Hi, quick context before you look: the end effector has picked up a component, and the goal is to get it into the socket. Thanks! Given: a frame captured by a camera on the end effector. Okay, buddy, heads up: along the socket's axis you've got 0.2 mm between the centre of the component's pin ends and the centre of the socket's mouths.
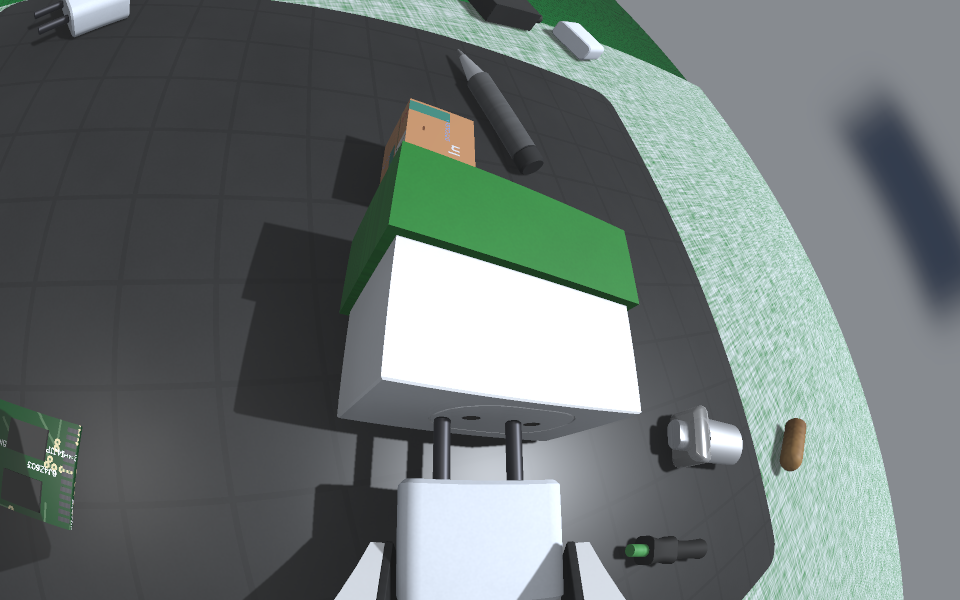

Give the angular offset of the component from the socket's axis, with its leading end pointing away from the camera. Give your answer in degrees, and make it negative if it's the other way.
1
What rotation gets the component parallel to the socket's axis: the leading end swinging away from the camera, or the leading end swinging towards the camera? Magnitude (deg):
Towards, 1°
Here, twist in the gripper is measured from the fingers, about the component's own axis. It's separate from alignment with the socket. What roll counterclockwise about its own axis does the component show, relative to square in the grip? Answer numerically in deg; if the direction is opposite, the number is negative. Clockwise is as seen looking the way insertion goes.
-14
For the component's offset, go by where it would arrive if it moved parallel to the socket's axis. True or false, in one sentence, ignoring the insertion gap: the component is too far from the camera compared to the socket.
False, it is not too far from the camera.
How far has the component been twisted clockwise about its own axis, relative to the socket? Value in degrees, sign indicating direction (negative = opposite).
-15
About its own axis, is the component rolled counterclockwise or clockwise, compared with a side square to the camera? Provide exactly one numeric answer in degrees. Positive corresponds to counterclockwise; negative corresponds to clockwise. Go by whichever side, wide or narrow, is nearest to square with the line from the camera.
-14
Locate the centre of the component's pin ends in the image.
x=478, y=420
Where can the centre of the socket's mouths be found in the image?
x=502, y=421
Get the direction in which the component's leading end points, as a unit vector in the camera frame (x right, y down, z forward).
[-0.01, -0.88, 0.48]
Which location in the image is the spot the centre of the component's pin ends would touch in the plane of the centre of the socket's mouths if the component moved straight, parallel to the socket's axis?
x=478, y=419
